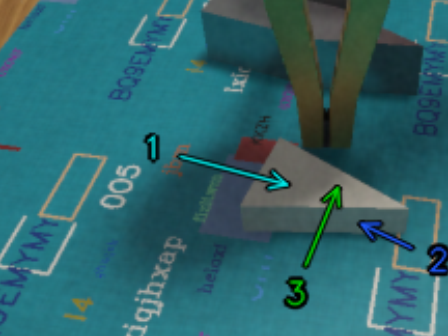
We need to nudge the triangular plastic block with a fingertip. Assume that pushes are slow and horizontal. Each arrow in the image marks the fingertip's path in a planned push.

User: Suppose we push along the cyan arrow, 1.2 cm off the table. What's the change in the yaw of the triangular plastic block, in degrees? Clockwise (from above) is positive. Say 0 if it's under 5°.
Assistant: 0
